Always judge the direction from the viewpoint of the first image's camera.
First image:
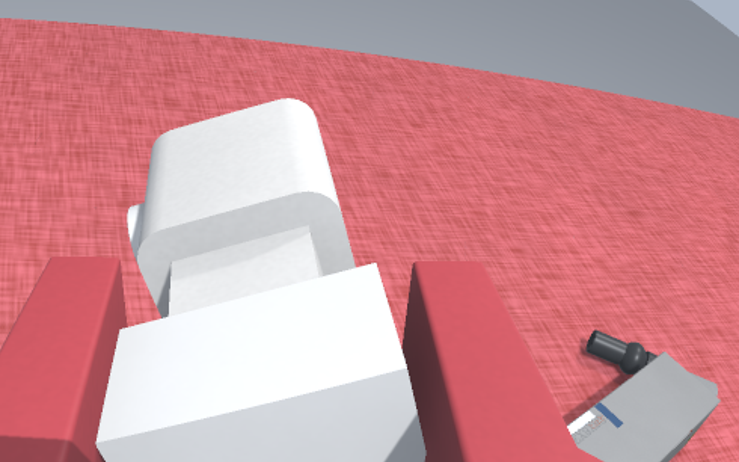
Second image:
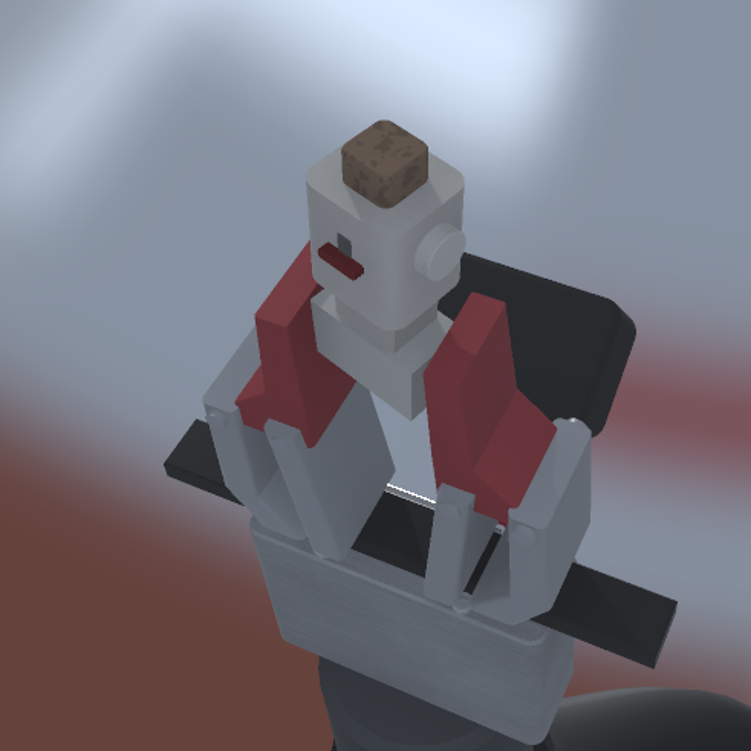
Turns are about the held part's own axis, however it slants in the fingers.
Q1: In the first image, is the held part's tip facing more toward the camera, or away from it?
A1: Away
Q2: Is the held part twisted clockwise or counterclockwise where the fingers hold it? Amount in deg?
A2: Counterclockwise, 16°
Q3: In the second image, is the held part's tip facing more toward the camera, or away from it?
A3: Toward
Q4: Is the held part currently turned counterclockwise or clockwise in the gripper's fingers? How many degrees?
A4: Counterclockwise, 16°
